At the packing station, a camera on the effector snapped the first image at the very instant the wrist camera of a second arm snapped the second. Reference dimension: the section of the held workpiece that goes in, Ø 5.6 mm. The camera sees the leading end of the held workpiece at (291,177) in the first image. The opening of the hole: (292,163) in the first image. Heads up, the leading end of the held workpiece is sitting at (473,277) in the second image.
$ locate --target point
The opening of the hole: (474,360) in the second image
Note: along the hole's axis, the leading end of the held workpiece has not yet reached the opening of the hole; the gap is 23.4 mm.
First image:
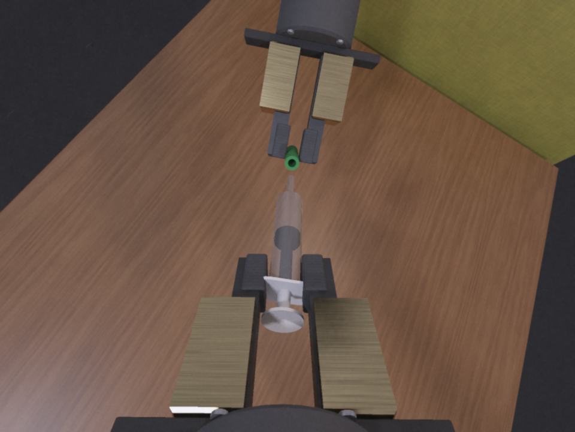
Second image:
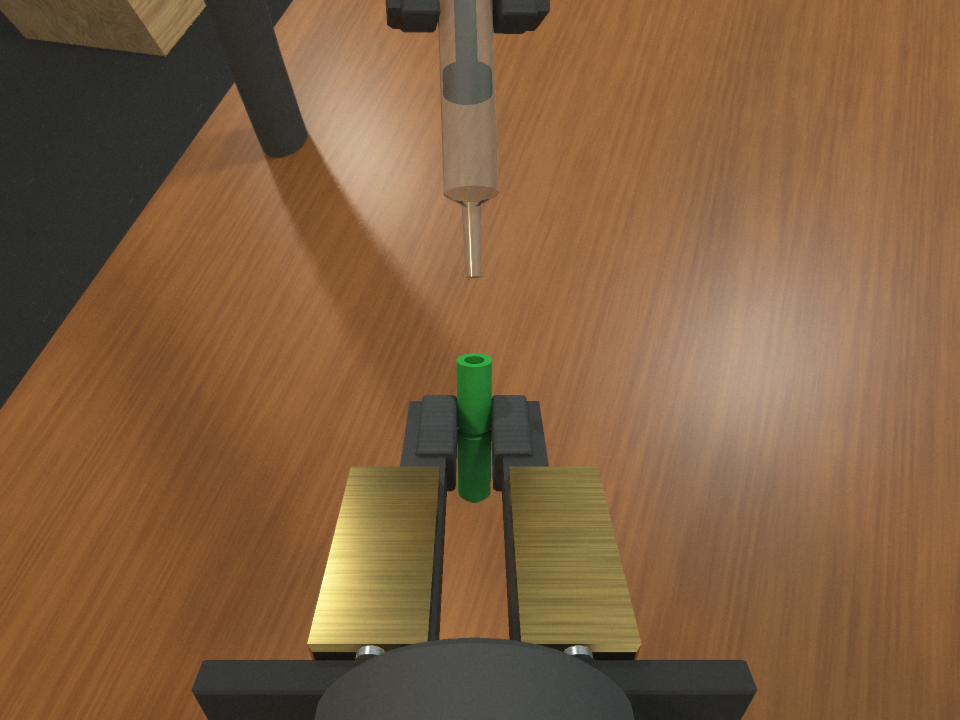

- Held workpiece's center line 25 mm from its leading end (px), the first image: (289,202)
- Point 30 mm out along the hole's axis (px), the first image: (292,173)
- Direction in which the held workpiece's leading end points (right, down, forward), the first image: [0.05, -0.67, 0.74]
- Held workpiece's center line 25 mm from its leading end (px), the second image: (470,188)
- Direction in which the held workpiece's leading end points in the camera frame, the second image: [0.03, 1.00, 0.00]
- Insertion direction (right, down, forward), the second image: [0.00, 0.93, 0.37]
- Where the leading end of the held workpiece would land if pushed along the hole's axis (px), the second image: (473,354)
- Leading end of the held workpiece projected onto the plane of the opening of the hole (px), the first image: (291,169)
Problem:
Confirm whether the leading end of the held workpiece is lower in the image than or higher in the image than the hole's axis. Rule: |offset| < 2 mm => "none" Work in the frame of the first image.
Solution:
Lower
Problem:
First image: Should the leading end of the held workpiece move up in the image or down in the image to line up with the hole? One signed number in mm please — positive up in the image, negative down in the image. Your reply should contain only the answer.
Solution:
4.7
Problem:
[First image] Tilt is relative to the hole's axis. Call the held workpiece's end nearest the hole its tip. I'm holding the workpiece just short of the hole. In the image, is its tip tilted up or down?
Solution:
Up
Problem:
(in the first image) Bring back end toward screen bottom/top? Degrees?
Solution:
Toward screen top, 22°
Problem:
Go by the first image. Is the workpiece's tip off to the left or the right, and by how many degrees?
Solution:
The right, 2°
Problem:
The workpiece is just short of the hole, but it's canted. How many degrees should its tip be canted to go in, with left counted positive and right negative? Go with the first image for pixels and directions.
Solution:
+2°
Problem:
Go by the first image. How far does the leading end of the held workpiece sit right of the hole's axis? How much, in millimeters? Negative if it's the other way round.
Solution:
-0.7
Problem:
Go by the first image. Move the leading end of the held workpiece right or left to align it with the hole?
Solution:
Right
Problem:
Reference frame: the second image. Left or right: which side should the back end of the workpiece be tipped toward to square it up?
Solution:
Right
